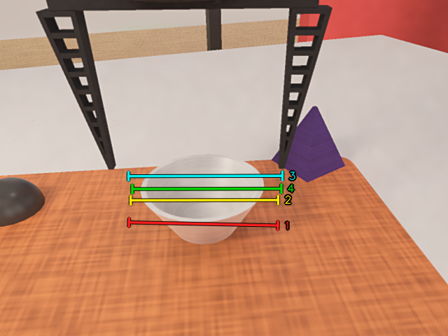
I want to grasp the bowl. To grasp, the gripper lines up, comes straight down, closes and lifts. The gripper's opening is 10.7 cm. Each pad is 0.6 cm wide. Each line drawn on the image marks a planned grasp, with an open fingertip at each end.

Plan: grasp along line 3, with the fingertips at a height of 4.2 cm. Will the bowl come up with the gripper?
No.
